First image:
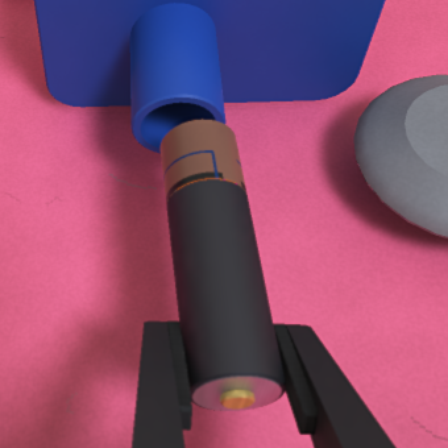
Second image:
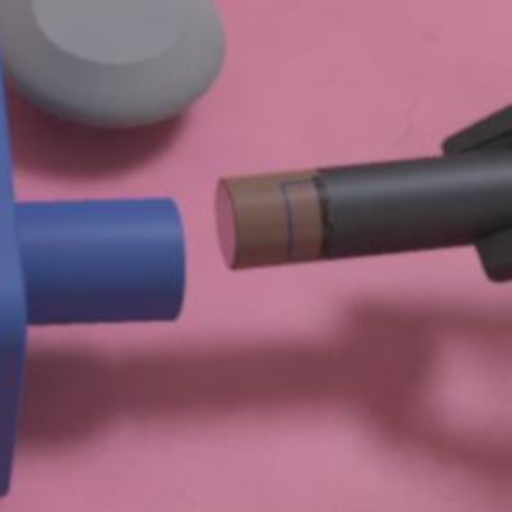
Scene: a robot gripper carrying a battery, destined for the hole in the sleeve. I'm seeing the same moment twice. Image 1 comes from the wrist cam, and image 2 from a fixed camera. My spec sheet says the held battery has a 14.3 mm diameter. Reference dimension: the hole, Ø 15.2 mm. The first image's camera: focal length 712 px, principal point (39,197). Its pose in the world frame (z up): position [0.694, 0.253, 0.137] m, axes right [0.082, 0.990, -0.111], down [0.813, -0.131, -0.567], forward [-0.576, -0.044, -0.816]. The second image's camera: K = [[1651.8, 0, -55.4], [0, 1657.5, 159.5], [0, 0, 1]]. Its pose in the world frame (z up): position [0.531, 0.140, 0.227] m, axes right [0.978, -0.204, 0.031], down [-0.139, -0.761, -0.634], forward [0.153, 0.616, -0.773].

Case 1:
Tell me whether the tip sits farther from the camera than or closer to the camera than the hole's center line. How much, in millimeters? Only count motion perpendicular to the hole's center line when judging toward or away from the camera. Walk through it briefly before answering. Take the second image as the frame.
The second image: tip at (224,224), hole at (173,259)
The first image: tip at (197,144), hole at (178,127)
Let g be the gap along the axis, d the offset away from the second image's camera, and s the offset downward in the second image
s ≈ -5.0 mm
In the second image it looks 7.9 mm out along the axis: 0.98 g - 0.2 d = 7.9
In the first image it looks 3.4 mm out along the axis: 0.77 g + 0.55 d + 0.33 s = 3.4
Solving: g = 7.7 mm, d = -1.6 mm
Final answer: Closer, 1.6 mm

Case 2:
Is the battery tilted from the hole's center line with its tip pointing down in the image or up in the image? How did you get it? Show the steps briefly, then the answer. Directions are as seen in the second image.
Tip at (224,224)
30 mm back along its center line: (417,204)
If it were straight, that would be at (417,218)
The difference has a component of 13.9 px up in the image
At about 6.56 px/mm, that's 13.9 / 6.56 = 2.1 mm
Its rear end leans asin(2.1 / 30) = 4° that way, so its tip points down in the image
Final answer: Down
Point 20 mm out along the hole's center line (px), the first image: (183,209)
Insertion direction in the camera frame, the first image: [0.06, -0.82, 0.56]
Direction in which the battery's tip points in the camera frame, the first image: [0.02, -0.79, 0.61]
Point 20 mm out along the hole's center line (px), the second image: (302,254)
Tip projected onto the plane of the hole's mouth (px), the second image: (174,226)
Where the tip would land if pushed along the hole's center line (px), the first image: (195,113)

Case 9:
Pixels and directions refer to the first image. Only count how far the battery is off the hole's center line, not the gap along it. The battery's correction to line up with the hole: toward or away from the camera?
Away

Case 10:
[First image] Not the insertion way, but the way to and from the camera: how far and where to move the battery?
3.8 mm farther from the camera
